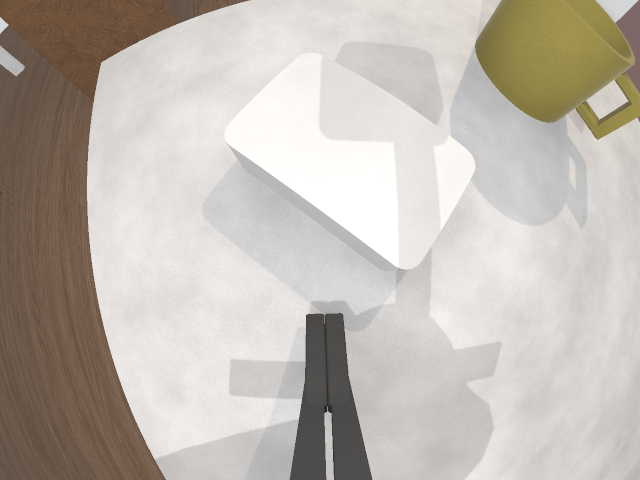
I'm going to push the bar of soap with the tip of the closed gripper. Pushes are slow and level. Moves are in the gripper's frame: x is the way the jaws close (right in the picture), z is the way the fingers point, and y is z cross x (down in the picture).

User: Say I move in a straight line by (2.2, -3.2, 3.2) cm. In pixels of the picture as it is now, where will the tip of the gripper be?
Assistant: (371, 215)

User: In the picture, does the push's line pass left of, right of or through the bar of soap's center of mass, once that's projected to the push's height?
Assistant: Right of it

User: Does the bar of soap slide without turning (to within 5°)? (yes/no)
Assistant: no
